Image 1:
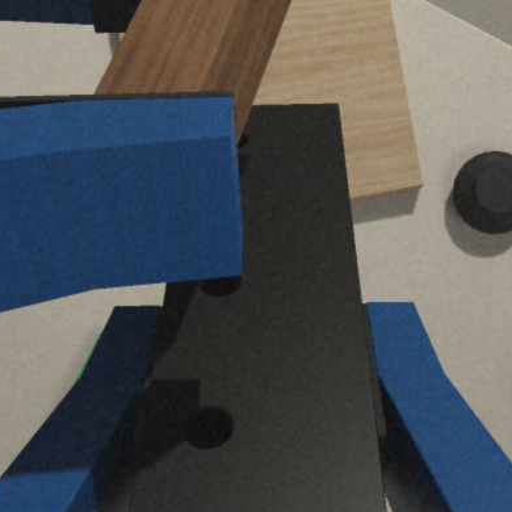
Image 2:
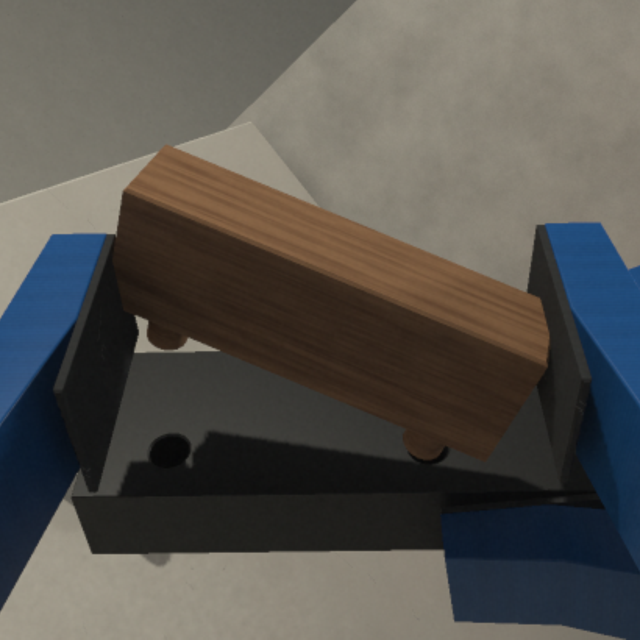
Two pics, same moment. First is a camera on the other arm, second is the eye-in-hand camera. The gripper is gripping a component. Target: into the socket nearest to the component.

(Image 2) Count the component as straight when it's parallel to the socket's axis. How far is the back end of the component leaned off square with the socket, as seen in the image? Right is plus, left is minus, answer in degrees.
17°
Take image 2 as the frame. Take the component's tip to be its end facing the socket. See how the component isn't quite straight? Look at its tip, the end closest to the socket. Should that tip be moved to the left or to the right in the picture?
Right
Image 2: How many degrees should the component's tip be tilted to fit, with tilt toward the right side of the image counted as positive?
17°
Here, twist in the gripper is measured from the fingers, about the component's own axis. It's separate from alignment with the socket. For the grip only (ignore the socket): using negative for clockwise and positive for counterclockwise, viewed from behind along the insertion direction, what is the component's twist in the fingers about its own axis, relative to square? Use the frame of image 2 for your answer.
-16°
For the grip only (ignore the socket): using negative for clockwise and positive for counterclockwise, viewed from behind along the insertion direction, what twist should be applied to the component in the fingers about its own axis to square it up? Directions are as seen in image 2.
16°
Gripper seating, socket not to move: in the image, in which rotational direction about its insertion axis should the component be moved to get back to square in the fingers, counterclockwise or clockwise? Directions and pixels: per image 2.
Counterclockwise
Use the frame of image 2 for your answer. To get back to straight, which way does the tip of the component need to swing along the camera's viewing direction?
Toward the camera
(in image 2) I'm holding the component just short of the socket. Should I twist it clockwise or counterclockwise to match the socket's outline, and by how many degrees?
Counterclockwise, 16 degrees.
